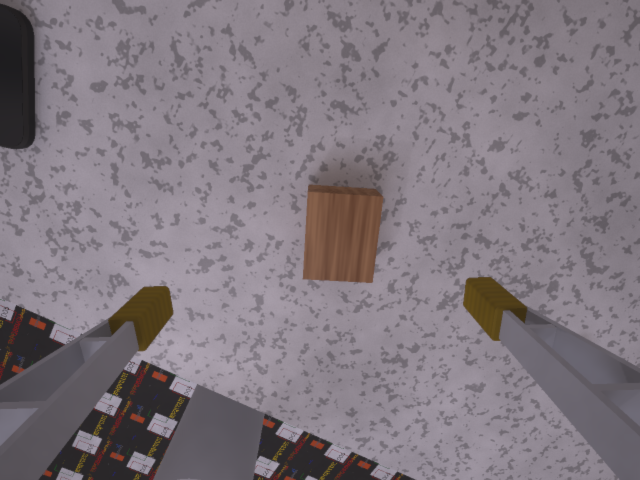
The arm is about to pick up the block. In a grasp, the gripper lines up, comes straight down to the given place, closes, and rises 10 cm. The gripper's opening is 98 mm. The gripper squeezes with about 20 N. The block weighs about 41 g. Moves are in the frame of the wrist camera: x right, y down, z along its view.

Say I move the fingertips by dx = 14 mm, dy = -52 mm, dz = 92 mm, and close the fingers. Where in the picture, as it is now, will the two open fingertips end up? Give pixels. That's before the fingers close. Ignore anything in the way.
(262, 188) and (423, 183)

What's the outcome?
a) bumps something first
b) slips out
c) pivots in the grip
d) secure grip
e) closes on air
b

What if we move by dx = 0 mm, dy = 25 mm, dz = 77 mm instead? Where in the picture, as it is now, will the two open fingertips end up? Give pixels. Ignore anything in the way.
(232, 320) and (405, 315)

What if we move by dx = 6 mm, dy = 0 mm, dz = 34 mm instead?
(220, 286) and (444, 280)

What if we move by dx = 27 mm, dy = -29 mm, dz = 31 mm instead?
(267, 218) and (497, 212)

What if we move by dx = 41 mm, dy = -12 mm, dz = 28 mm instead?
(298, 259) and (531, 253)
